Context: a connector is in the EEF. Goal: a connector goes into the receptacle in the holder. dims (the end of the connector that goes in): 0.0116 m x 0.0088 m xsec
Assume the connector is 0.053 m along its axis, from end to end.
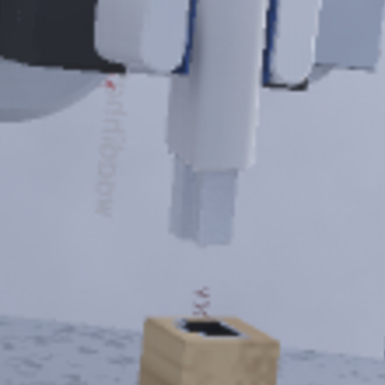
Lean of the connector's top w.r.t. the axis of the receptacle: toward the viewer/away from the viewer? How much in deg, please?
toward, 11 degrees

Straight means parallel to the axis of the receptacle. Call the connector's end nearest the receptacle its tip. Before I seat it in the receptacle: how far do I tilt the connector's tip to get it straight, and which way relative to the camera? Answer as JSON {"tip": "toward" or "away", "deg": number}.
{"tip": "toward", "deg": 11}

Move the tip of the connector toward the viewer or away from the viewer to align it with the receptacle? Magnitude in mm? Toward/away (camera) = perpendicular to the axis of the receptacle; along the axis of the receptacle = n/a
Unclear from this view: somewhere between 11.0 mm toward and 3.0 mm away. I'd look again from closer, or from another side.
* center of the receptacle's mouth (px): (212, 328)
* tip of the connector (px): (202, 234)
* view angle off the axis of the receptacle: 78 degrees
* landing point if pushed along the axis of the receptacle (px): (191, 326)
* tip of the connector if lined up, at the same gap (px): (222, 236)
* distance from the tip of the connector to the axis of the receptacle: 3.7 mm
